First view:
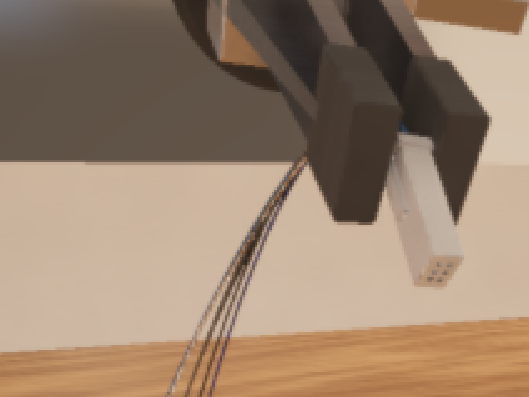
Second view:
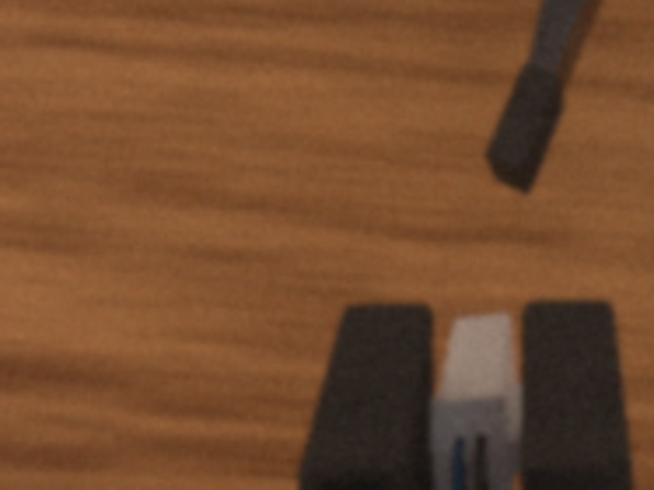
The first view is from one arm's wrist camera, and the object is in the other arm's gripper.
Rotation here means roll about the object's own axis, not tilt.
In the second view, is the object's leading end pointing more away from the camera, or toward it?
away
